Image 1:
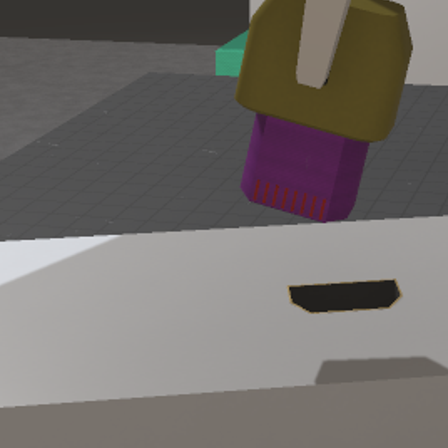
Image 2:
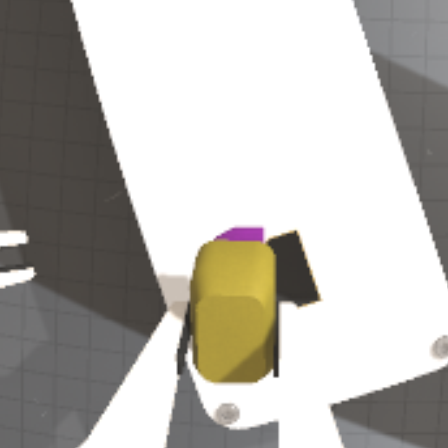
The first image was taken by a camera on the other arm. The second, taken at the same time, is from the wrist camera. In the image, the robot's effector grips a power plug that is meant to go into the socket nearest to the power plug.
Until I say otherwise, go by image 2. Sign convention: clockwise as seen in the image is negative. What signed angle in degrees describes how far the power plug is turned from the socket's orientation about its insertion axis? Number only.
-18
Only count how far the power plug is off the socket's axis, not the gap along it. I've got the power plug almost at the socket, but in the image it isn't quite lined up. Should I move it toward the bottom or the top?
bottom
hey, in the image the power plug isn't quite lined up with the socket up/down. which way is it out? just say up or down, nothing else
up
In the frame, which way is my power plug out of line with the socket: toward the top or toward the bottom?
top
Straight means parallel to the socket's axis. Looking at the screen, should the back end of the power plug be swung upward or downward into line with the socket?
upward
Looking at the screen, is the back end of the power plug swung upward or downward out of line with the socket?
downward
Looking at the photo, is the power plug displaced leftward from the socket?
Yes
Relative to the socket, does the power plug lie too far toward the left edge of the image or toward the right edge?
It lies too far toward the left edge.
